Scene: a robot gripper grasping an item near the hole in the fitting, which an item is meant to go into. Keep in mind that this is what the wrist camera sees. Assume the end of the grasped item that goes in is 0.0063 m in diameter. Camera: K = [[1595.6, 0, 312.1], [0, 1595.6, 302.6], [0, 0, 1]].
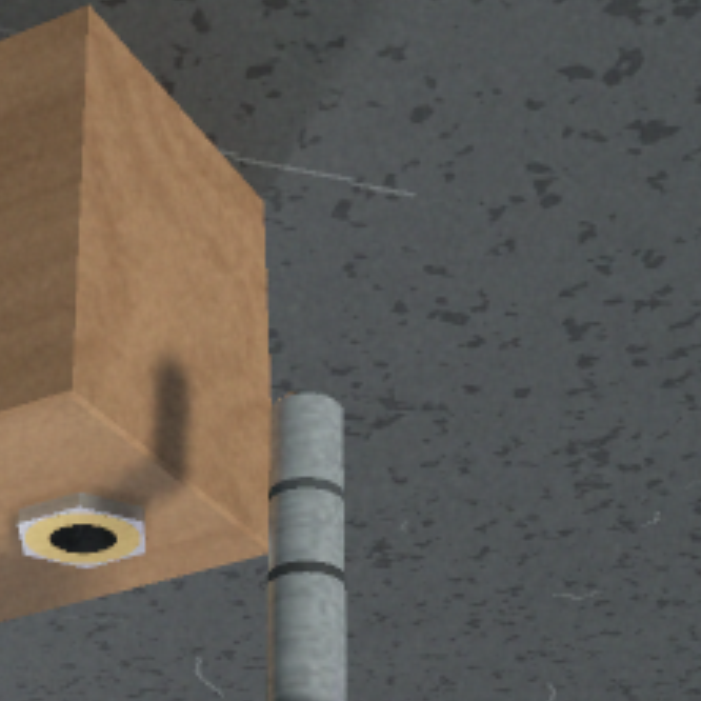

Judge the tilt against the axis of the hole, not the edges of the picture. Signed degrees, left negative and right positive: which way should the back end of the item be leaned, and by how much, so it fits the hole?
+3°
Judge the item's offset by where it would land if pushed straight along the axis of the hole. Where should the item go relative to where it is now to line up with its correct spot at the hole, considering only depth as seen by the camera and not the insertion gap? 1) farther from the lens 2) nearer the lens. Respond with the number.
1
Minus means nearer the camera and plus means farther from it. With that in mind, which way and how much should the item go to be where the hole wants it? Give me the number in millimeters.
+27.5 mm
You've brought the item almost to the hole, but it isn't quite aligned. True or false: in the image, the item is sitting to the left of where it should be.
False
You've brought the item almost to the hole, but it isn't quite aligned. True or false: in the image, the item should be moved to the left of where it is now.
True
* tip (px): x=306, y=402
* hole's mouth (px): x=83, y=538
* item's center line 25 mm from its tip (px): x=306, y=676
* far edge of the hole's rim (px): x=84, y=553
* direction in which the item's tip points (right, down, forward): [0.00, -0.83, 0.55]
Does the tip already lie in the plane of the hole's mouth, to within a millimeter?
yes
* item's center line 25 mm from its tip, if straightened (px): x=320, y=676
